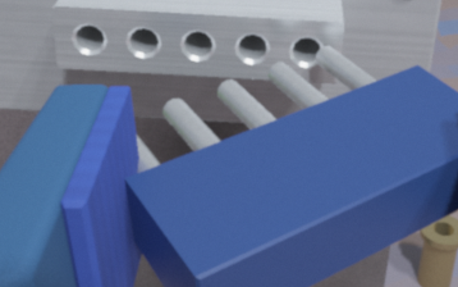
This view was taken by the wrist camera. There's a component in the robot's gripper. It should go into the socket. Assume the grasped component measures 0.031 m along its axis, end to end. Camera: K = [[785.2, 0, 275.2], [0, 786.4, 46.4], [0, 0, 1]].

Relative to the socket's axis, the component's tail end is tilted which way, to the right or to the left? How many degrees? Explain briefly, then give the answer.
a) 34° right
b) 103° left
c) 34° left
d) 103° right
Leading end at (227, 89)
30 mm back along its center line: (365, 222)
If it were straight, that would be at (203, 241)
The difference has a component of 160.0 px to the right
At about 9.57 px/mm, that's 160.0 / 9.57 = 16.7 mm
Its tail end leans asin(16.7 / 30) = 34° that way, so its leading end points to the left
Final answer: a

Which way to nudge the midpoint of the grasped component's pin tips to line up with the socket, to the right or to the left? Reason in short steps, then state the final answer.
Leading end at (227, 89), socket at (198, 45)
Gap along the axis ≈ 11.2 mm
Pushed straight in, it lands at (233, 51)
Its miss has a component of 36.0 px to the right
Scale that way ≈ 6.82 px/mm
Offset = 36.0 / 6.82 = 5.3 mm
Final answer: Left

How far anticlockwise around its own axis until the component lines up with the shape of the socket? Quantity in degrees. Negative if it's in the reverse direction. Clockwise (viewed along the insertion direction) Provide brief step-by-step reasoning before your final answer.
Across its leading end, its midline runs from (104, 133) to (332, 52)
Matched to the socket, that would run from (103, 124) to (332, 60)
So it's rolled about 4° anticlockwise
Final answer: -4
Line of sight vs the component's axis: 43°
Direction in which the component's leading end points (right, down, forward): [-0.54, -0.43, 0.72]
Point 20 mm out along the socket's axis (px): (179, 119)
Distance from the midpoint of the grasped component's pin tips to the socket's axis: 5.3 mm
